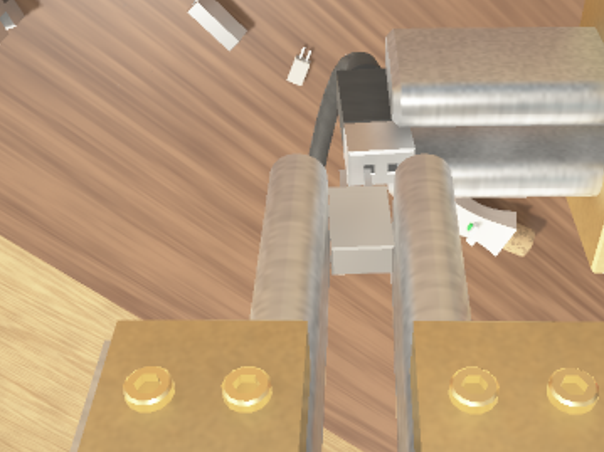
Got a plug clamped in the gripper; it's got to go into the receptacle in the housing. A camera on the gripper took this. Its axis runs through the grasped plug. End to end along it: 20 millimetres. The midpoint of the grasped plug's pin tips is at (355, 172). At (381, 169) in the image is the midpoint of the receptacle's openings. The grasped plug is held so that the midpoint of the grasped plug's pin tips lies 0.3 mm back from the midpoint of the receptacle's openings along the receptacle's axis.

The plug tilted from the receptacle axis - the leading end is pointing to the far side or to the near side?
far side
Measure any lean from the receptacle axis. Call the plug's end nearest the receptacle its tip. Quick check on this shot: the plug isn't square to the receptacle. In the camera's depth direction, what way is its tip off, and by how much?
Away from the camera, 4°
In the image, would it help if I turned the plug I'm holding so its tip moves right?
No
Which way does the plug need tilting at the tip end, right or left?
Left
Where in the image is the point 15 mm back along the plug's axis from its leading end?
(360, 235)
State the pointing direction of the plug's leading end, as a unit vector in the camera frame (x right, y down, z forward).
[-0.05, -0.64, 0.76]
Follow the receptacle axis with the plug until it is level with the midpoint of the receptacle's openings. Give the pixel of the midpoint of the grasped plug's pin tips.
(354, 170)
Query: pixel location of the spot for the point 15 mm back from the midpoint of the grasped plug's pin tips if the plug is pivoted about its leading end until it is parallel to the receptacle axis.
(365, 240)
